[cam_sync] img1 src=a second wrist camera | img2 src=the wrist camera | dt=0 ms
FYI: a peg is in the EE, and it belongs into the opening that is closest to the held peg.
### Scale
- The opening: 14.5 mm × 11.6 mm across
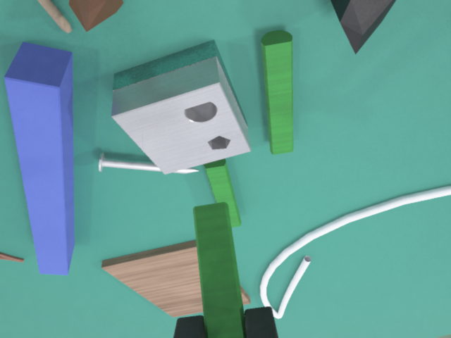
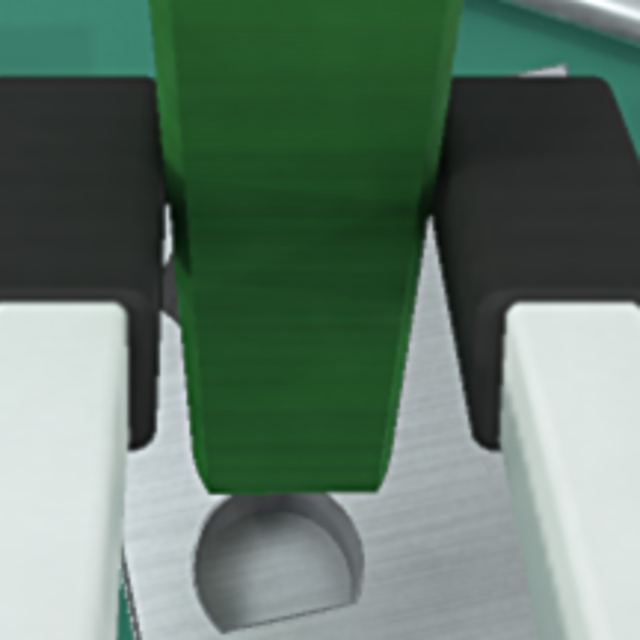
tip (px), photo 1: [210, 207]
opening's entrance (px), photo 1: [201, 112]
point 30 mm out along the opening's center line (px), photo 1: [206, 168]
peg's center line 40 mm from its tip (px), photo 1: [224, 320]
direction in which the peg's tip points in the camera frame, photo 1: [-0.13, -0.89, 0.44]
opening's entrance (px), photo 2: [277, 564]
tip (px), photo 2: [291, 437]
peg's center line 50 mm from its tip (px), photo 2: [301, 103]
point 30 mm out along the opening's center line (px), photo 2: [288, 503]
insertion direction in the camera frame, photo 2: [0.00, 0.39, 0.92]
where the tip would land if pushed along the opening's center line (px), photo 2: [274, 549]
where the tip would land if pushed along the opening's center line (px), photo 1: [202, 114]
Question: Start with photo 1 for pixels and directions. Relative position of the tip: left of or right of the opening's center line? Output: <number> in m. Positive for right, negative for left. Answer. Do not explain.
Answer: 0.0004
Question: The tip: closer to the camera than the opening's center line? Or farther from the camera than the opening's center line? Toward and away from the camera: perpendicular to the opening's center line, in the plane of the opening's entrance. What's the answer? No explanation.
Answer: farther
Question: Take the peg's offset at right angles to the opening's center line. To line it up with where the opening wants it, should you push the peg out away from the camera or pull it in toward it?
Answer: Pull in
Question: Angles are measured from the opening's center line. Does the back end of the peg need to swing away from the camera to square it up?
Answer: No
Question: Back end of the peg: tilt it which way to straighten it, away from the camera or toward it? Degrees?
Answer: Toward the camera, 6°
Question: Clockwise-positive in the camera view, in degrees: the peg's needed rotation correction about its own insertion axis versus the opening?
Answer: -12°
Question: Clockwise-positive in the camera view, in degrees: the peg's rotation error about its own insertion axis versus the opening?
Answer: 12°
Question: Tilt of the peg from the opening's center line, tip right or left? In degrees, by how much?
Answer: left, 2°
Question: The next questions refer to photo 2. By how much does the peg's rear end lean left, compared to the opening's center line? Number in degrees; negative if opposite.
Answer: 1
